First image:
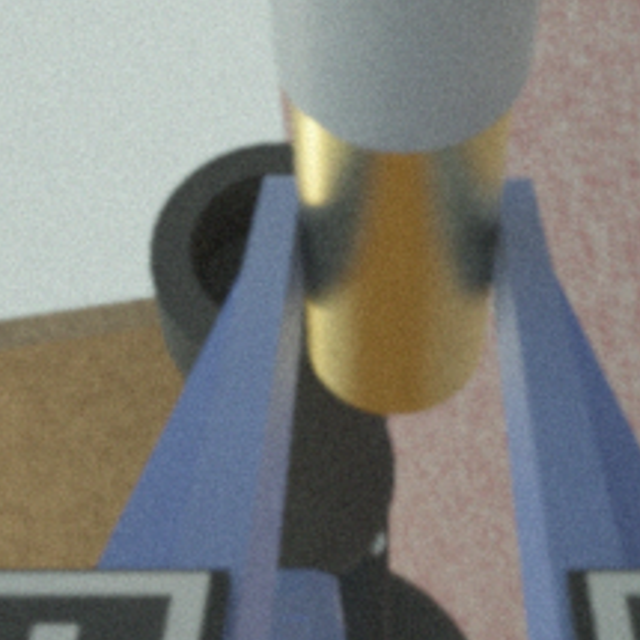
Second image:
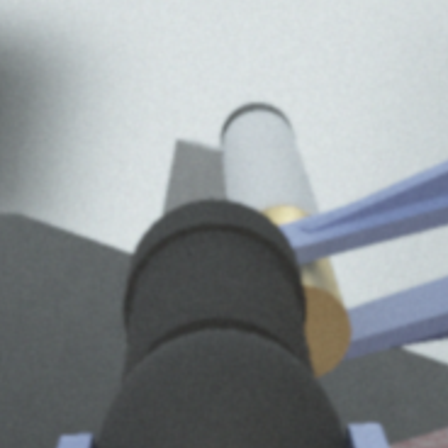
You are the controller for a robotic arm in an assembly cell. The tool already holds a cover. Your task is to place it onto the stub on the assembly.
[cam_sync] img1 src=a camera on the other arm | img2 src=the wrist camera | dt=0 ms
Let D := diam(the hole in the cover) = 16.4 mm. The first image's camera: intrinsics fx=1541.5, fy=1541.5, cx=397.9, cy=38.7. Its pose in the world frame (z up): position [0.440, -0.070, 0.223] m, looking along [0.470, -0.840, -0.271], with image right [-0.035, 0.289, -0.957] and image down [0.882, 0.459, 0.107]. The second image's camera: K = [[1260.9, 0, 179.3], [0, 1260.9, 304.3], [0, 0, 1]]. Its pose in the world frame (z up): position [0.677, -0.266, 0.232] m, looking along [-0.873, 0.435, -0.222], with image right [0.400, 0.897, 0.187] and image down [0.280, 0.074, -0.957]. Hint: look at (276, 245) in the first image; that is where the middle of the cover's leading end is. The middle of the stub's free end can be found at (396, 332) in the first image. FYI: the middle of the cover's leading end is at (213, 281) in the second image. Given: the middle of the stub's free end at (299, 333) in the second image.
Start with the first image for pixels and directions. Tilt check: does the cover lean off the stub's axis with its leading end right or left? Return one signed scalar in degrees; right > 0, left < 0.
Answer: 1
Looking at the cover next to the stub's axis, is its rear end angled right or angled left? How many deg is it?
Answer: left, 1 degree
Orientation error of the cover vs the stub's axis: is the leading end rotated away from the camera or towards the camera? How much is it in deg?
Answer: 0 degrees
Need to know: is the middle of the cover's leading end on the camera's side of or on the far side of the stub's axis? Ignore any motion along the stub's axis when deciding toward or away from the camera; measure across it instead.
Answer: far side
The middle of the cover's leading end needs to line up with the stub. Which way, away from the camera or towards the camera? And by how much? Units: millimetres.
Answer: towards, 13 mm
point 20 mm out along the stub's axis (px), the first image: (394, 429)
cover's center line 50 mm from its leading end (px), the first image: (293, 456)
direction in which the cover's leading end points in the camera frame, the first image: [0.02, -0.61, -0.79]
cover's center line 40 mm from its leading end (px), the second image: (218, 403)
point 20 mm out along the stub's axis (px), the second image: (312, 391)
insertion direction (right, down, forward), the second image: [0.01, -0.36, 0.93]
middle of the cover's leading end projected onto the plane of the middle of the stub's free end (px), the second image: (212, 266)
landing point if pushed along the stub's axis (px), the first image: (273, 210)
